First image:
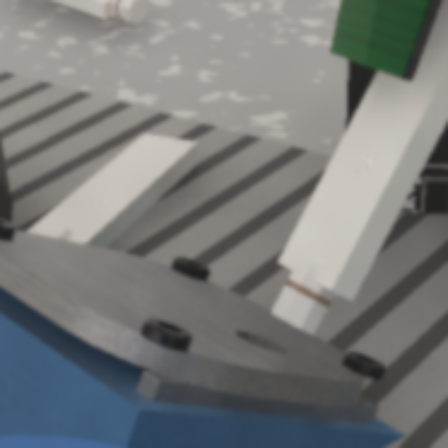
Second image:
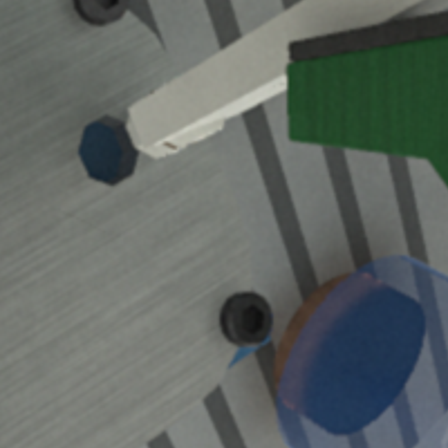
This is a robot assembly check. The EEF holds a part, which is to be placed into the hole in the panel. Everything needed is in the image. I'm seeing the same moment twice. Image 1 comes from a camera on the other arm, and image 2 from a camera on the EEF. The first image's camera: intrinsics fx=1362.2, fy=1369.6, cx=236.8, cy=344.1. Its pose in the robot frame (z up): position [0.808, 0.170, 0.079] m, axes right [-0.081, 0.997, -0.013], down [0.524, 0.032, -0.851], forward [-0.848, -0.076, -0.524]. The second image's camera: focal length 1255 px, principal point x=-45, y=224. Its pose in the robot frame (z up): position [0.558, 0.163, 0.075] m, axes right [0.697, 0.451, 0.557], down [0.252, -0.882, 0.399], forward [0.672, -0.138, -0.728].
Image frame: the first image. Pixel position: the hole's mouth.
x=260, y=341
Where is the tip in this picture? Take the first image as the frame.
x=292, y=324
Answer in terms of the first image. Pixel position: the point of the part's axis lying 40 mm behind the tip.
x=438, y=45
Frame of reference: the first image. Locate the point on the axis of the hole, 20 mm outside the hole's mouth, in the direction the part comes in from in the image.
x=316, y=198
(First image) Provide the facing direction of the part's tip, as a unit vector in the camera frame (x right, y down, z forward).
[-0.46, 0.88, 0.06]
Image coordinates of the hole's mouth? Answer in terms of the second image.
x=109, y=150
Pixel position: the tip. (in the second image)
x=154, y=128
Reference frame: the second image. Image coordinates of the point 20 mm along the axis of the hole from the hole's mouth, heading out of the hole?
x=223, y=130
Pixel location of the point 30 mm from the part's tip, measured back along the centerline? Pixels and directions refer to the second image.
x=327, y=30
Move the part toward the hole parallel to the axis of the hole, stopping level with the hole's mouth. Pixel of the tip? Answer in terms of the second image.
x=133, y=132
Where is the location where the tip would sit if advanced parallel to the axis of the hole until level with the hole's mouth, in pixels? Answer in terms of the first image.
x=281, y=352
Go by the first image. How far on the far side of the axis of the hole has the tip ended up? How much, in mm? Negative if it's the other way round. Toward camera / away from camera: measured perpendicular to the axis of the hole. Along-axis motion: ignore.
-1.9
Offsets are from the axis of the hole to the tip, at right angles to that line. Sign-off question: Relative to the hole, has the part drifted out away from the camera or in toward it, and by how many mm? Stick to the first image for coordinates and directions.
In toward the camera, 1.9 mm
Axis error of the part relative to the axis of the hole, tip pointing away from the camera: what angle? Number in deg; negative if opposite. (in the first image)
-8
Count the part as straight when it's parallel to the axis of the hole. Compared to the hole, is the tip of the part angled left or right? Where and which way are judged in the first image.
Left.
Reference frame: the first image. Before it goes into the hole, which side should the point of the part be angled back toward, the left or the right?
It should be angled back toward the right.
